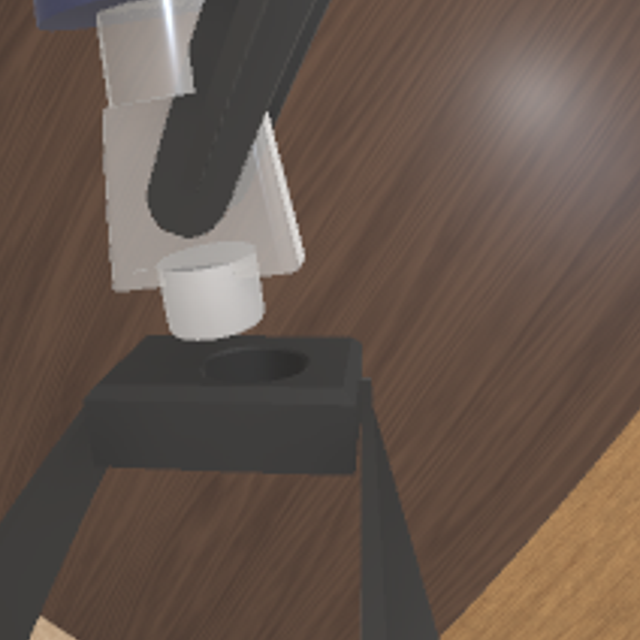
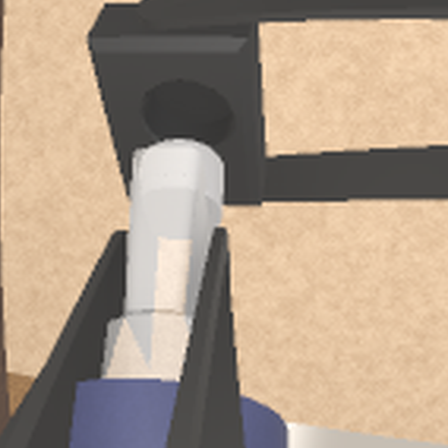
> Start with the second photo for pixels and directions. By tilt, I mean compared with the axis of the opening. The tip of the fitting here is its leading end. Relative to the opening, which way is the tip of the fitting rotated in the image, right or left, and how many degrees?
Left, 7 degrees
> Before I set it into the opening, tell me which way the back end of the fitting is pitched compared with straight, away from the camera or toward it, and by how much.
Away from the camera by 3°
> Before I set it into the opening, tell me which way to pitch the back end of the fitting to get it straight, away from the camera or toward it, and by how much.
Toward the camera by 3°
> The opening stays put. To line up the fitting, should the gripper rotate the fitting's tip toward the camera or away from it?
Rotate the tip 3° away from the camera.
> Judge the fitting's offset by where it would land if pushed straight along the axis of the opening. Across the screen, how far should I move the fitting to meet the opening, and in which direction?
2.0 mm to the left
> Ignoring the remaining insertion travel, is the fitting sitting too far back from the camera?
Yes.
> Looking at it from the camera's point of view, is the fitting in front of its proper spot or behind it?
behind
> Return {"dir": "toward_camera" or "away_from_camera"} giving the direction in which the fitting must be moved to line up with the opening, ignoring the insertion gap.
{"dir": "toward_camera"}
